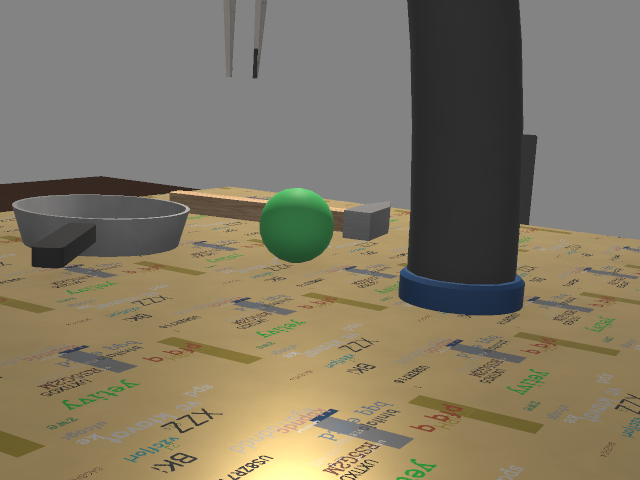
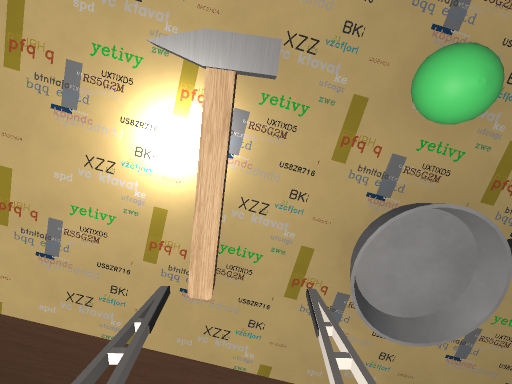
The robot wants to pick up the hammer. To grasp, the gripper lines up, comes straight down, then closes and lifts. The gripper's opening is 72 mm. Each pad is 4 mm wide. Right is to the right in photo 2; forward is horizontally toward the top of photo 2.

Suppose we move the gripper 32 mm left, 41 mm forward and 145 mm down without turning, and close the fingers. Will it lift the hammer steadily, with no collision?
No

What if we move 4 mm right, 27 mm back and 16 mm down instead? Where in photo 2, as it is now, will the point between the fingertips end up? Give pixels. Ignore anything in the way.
(247, 314)

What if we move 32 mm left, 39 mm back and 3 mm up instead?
(180, 357)

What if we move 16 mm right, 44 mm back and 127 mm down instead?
(264, 256)

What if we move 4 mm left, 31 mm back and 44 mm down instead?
(237, 294)
